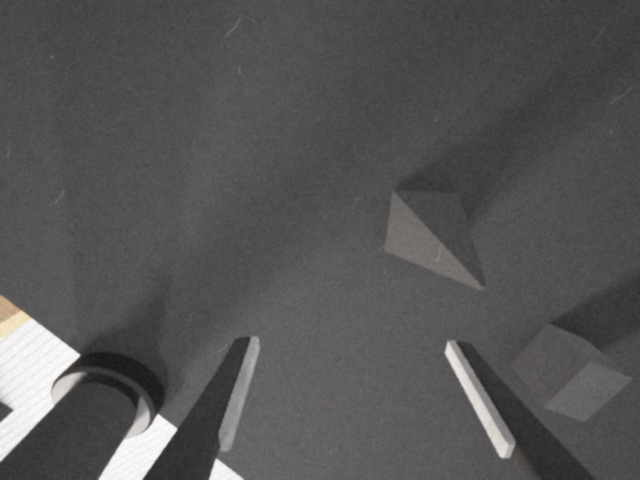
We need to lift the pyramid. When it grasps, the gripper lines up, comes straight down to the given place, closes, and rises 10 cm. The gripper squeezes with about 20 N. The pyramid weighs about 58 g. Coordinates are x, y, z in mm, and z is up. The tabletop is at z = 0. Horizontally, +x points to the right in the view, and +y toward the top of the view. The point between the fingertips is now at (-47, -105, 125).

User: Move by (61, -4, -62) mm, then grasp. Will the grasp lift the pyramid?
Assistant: Yes
